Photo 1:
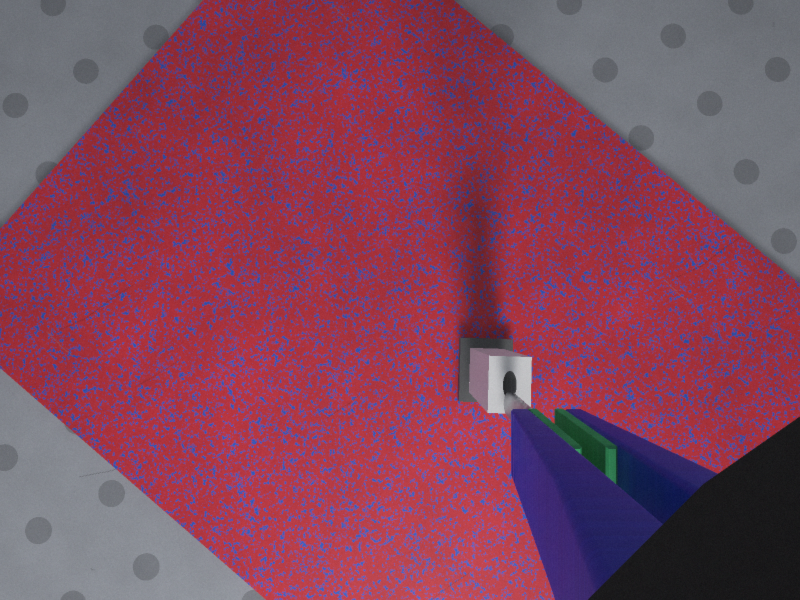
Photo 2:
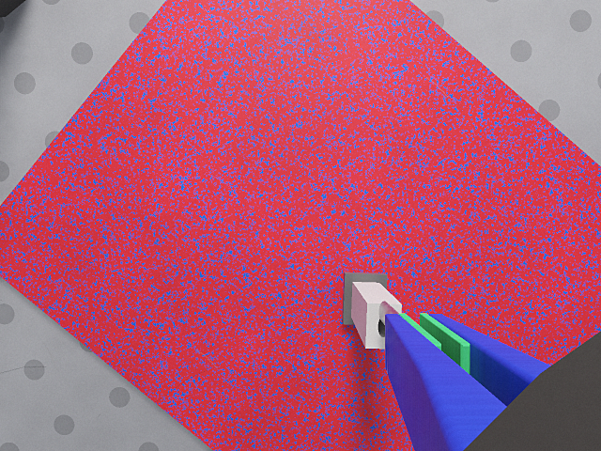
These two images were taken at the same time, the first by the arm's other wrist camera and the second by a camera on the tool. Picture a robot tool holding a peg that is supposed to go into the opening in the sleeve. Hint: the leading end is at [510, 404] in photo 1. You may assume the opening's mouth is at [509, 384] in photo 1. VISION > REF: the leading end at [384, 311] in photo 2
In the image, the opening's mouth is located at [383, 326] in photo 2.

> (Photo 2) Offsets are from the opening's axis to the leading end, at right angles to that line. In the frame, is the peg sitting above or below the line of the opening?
Above
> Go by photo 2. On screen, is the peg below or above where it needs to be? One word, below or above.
above
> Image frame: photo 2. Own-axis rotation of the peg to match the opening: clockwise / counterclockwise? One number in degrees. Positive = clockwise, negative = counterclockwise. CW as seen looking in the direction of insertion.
1.9
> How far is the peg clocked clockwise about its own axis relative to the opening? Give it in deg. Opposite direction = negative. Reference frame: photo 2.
-1.9
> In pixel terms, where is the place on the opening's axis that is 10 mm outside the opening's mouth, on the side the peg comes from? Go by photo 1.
[516, 388]
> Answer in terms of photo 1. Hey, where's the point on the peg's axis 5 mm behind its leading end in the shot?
[513, 407]
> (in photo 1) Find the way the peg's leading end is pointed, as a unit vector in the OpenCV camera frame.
[0.00, 0.00, 1.00]
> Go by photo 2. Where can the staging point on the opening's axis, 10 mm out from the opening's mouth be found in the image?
[388, 333]
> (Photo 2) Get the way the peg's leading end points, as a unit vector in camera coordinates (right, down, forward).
[0.00, 0.00, 1.00]
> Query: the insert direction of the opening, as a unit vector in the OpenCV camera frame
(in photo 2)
[0.00, -0.04, 1.00]
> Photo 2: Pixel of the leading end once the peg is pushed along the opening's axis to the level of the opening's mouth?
[383, 311]
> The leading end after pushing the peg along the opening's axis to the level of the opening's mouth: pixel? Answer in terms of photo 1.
[509, 403]
